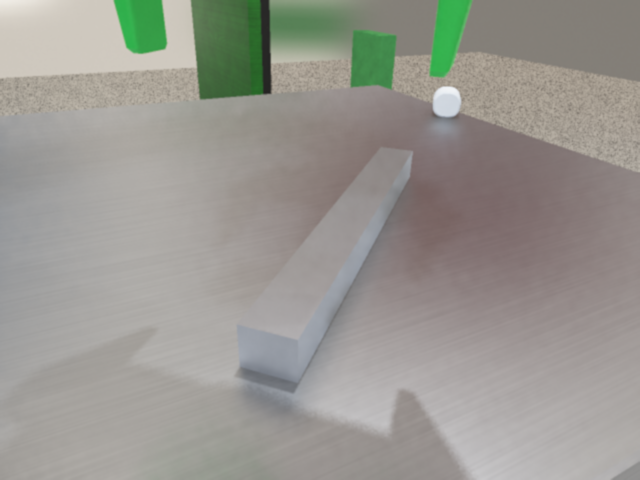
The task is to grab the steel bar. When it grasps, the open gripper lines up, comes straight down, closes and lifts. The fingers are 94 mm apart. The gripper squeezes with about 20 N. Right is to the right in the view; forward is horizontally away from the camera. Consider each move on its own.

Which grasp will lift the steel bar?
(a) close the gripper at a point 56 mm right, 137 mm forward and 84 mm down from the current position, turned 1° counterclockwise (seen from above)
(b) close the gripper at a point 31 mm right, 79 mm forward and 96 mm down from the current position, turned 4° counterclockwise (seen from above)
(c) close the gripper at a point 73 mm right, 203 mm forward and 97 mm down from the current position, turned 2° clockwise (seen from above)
(b)

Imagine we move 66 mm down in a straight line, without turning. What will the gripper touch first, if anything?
Nothing

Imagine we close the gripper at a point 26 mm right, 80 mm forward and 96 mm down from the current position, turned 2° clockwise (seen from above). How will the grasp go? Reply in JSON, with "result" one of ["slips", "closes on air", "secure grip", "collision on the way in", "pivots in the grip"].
{"result": "secure grip"}

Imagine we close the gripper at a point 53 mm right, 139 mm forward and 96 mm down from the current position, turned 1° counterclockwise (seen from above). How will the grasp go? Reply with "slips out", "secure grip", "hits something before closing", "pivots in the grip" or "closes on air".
pivots in the grip

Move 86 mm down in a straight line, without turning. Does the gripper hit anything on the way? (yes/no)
no

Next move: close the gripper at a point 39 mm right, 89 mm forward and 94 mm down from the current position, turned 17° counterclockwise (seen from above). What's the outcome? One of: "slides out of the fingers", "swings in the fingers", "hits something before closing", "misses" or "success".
swings in the fingers

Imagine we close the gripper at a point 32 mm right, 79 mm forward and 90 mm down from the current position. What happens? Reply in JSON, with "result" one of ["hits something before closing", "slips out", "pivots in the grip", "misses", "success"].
{"result": "success"}
